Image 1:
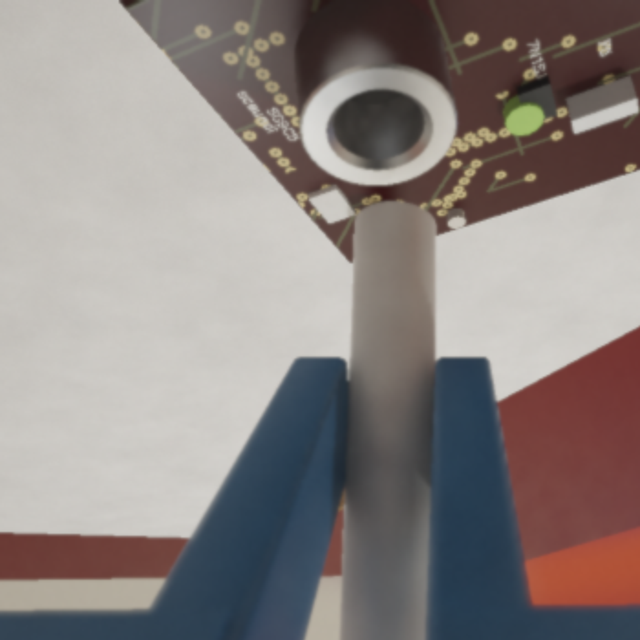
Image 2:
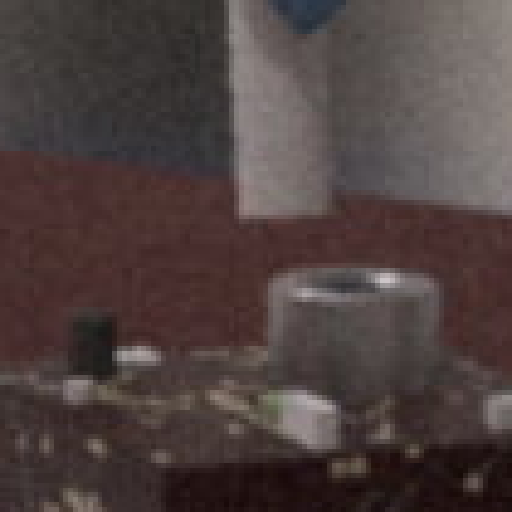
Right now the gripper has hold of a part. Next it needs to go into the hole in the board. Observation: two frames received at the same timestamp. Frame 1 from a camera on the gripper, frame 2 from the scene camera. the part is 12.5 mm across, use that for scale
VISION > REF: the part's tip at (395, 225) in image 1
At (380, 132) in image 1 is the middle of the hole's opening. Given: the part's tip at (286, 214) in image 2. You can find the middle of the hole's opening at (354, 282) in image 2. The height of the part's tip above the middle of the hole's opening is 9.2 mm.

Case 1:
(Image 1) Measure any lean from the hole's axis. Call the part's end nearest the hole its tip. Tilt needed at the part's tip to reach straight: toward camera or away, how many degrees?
Away, 3°

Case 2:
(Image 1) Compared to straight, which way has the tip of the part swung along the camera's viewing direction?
Toward the camera

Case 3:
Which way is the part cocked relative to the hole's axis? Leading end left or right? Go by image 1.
right

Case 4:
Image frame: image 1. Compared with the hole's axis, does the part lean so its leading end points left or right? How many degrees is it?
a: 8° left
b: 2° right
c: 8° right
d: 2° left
c

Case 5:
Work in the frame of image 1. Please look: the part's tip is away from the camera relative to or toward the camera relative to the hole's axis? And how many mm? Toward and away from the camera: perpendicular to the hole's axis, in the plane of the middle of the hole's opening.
away, 10 mm
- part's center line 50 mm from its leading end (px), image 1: (389, 551)
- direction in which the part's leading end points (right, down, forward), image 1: [-0.01, -0.96, 0.28]
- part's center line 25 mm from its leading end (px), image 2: (276, 25)
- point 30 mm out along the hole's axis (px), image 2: (359, 58)
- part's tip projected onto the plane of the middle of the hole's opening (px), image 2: (285, 283)
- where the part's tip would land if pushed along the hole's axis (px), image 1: (389, 177)

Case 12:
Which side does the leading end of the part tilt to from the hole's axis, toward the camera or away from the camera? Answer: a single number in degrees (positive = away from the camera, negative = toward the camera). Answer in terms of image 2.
-7

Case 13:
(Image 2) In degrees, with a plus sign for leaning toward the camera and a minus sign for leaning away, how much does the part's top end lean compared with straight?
-7°
